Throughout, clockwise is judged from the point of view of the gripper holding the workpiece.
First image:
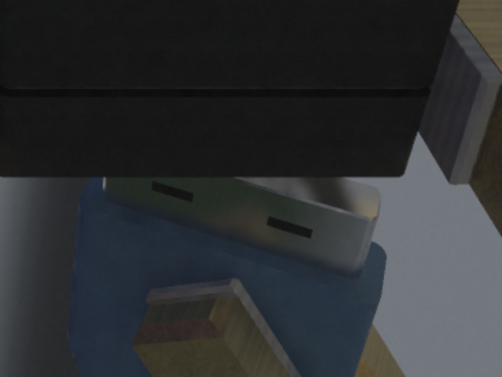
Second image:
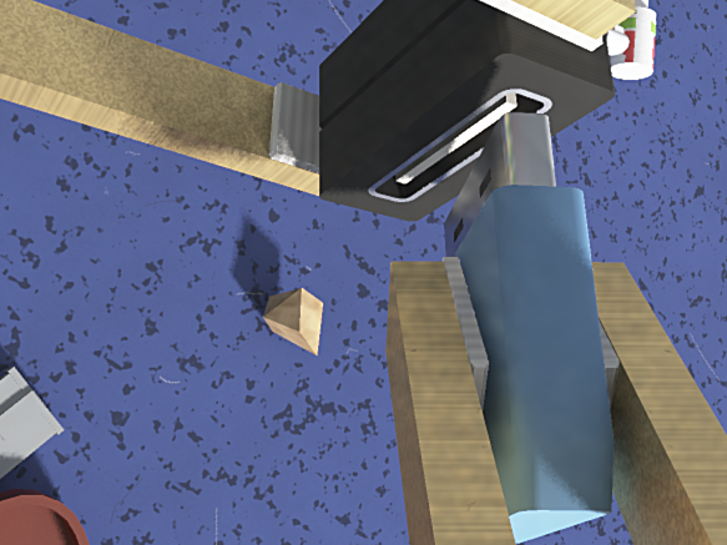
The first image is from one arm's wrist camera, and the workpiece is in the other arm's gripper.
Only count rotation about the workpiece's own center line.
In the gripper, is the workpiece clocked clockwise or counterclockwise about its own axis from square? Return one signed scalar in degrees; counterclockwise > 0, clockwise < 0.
-4

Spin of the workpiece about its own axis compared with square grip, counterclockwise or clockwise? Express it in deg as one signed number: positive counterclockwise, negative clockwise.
-4
